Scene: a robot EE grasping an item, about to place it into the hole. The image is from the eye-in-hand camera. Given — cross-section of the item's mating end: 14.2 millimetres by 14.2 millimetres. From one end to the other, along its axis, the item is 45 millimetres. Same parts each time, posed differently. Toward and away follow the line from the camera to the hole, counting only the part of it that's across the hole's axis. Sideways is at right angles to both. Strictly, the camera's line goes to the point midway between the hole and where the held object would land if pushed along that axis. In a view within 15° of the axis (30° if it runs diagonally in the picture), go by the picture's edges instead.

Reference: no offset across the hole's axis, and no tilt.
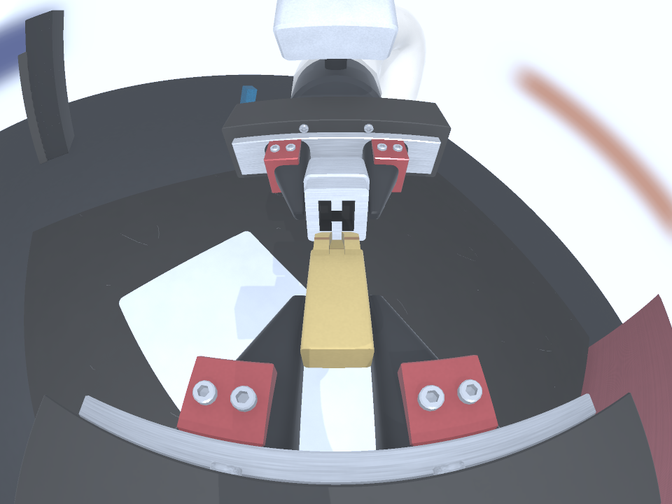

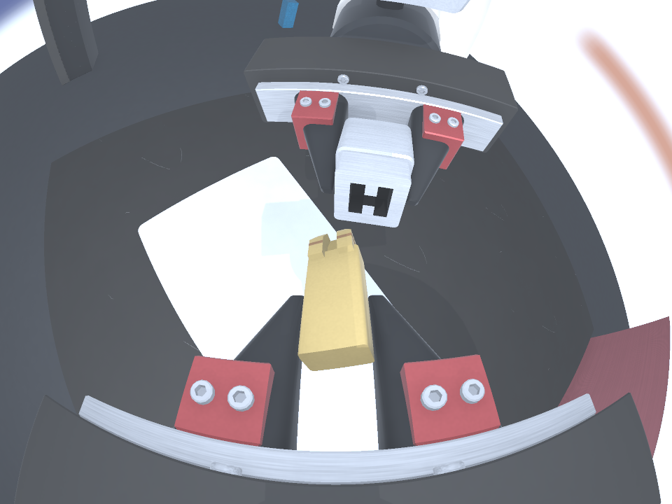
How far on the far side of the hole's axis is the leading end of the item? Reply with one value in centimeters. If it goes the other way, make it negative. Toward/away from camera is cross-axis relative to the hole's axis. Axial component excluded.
+1.00

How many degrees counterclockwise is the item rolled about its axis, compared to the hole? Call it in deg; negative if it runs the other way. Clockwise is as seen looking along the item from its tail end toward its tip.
+20

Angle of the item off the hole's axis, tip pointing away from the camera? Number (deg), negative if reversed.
+18
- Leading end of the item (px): x=336, y=243
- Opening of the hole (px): x=369, y=200
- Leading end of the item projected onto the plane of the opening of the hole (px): x=342, y=215

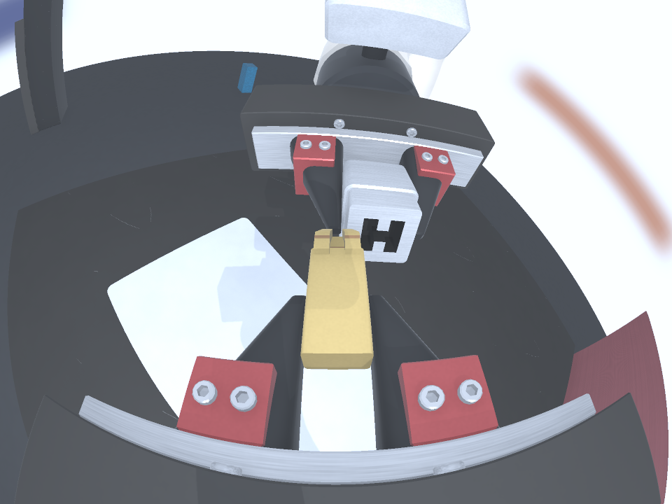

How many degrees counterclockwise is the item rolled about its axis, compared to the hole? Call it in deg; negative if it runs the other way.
+5

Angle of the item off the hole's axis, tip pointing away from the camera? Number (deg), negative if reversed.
0
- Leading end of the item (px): x=337, y=240
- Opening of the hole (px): x=381, y=236
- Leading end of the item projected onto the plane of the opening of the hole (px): x=337, y=236

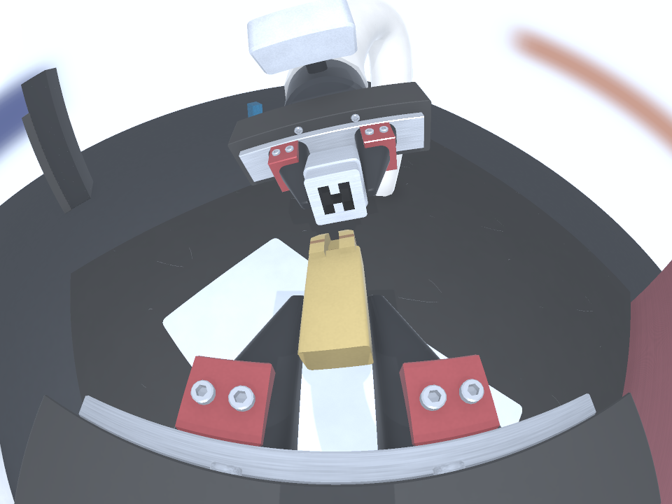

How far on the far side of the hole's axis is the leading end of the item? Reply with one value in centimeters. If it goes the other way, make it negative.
-0.02

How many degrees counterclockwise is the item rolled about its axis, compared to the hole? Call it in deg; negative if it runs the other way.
0

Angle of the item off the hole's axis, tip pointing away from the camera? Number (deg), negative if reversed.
0
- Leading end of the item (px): x=336, y=243
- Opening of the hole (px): x=336, y=198
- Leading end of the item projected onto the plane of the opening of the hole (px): x=336, y=198

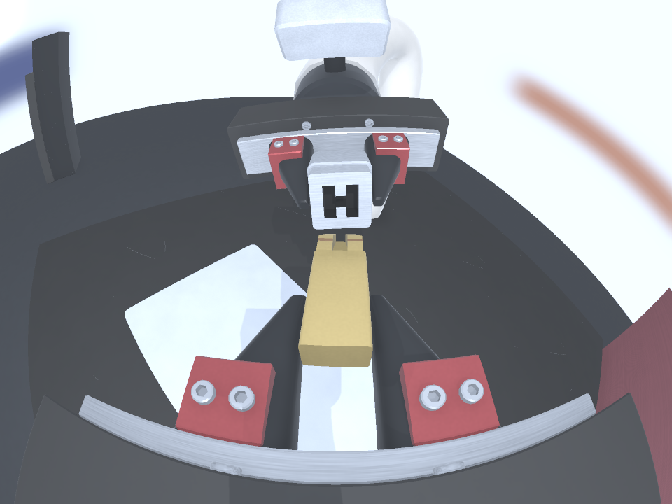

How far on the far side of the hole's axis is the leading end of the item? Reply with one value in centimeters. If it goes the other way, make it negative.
+0.77

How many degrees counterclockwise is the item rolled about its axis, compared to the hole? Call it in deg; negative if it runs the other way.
-2

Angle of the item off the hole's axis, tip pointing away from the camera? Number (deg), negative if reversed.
-2
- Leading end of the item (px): x=340, y=245
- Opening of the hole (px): x=341, y=201
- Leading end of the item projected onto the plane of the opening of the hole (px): x=340, y=218

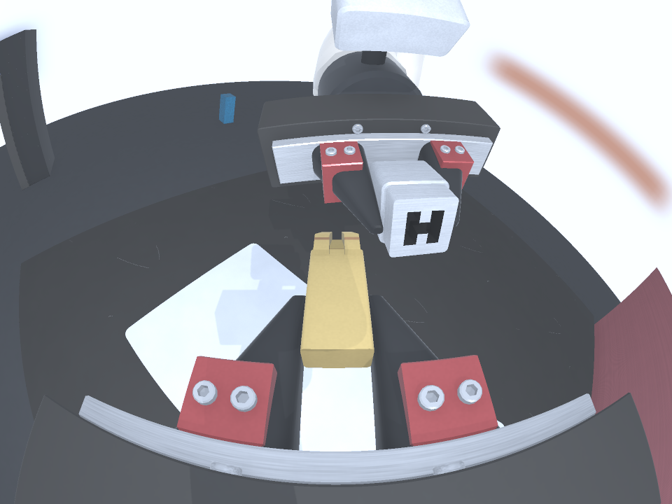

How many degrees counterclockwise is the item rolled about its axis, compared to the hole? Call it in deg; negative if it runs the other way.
-2
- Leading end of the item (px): x=336, y=243
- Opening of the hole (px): x=423, y=228
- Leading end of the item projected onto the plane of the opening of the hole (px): x=336, y=241

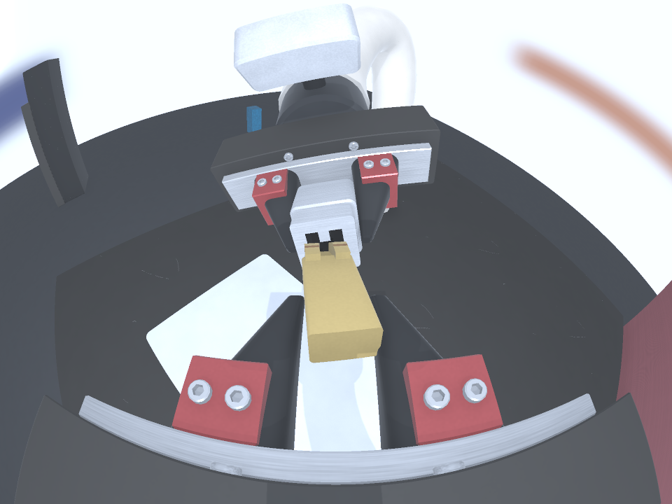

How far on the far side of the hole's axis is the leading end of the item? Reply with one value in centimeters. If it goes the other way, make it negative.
-0.34

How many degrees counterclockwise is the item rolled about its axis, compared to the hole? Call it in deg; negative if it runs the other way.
-11

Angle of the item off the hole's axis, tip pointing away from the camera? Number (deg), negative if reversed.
+11
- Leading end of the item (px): x=324, y=255
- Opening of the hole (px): x=326, y=246
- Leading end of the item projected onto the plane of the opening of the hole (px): x=325, y=239
